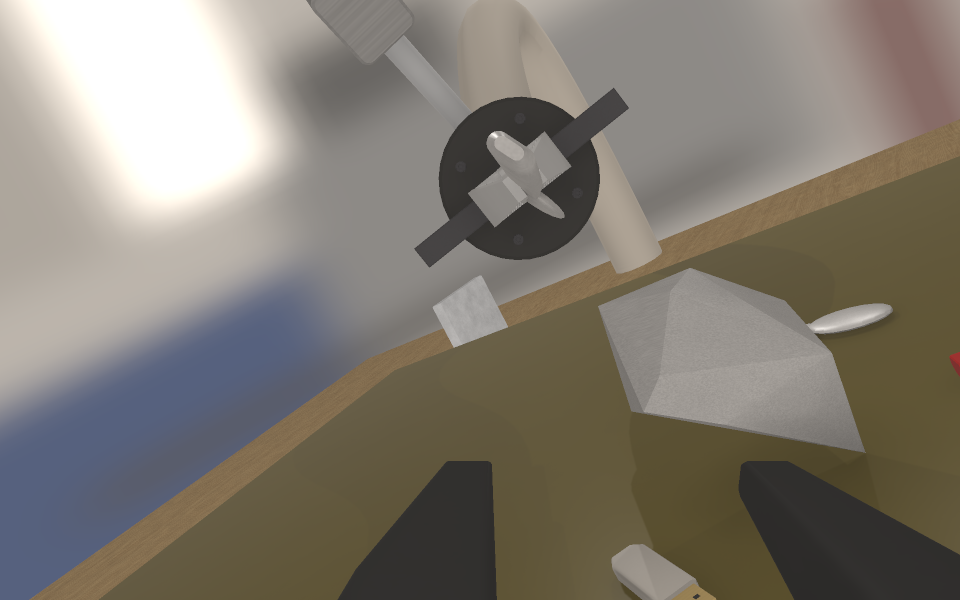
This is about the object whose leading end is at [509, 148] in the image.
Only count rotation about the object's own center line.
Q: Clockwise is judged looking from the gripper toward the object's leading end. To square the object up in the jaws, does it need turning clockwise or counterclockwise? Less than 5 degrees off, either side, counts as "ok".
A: Counterclockwise

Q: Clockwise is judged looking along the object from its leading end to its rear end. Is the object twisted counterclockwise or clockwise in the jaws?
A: Counterclockwise

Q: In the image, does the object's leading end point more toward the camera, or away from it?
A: Toward

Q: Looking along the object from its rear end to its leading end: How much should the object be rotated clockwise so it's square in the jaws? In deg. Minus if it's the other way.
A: -18.1

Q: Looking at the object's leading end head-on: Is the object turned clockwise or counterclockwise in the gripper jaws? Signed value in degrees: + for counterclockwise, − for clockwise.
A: 18.1
